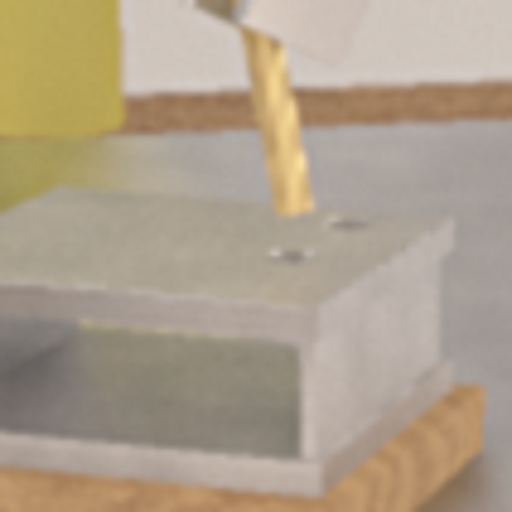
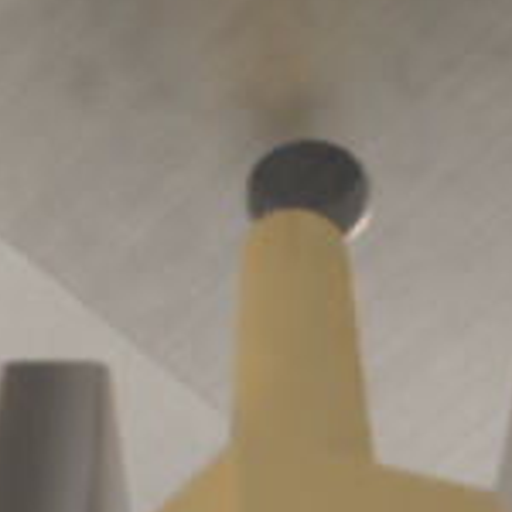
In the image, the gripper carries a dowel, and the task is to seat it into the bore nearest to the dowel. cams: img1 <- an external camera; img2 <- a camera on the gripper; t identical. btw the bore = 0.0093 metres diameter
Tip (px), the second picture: (292, 261)
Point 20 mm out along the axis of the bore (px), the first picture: (290, 156)
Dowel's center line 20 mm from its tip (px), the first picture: (275, 109)
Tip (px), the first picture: (294, 208)
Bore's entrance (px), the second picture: (308, 197)
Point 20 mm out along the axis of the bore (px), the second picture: (314, 339)
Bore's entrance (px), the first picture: (292, 257)
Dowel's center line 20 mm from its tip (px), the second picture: (297, 371)

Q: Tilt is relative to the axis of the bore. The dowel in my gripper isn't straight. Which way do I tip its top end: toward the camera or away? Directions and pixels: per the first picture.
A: Away from the camera.

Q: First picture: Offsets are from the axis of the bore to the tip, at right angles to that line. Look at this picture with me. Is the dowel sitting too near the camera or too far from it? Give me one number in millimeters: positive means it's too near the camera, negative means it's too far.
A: +1.3 mm

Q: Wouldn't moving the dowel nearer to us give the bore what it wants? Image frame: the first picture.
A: No
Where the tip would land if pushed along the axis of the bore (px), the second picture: (291, 195)
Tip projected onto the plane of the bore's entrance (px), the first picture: (295, 258)

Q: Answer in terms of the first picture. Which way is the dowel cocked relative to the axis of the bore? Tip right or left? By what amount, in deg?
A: 10° right

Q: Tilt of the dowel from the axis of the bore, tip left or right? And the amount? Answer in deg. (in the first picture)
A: 10° right

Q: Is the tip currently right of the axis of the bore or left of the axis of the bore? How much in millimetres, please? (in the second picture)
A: 1.3 mm left

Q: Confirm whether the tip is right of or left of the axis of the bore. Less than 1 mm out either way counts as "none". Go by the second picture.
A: Left
